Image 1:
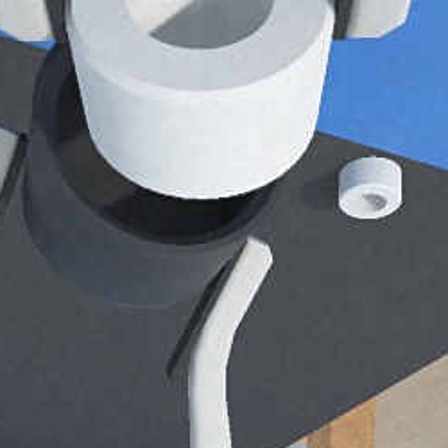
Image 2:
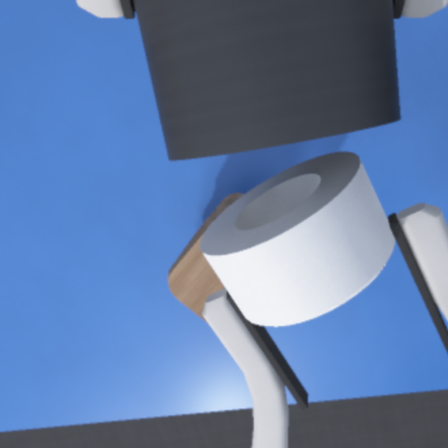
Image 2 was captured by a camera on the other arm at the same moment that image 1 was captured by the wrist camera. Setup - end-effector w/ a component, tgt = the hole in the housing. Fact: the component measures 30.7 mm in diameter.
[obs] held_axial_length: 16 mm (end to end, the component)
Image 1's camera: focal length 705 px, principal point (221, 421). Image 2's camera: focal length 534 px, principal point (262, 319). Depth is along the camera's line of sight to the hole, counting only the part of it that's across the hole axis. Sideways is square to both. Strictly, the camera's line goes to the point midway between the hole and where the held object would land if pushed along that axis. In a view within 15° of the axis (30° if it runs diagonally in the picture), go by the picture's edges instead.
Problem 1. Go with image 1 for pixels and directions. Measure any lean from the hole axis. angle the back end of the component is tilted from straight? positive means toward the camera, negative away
-6°

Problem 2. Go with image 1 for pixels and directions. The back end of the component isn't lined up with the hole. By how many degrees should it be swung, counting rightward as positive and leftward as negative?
+21°

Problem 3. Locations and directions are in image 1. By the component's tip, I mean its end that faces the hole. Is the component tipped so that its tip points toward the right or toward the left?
Its tip points toward the right.

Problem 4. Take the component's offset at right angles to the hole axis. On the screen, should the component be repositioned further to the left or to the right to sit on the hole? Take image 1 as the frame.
It should be repositioned further to the left.

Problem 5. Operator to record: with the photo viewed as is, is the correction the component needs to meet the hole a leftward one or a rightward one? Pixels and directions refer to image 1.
Leftward

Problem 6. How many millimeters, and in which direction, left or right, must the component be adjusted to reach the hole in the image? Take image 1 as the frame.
3 mm, left

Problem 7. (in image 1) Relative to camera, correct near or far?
Far

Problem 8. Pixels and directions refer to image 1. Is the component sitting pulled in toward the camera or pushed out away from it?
Pulled in toward the camera, 1 mm.
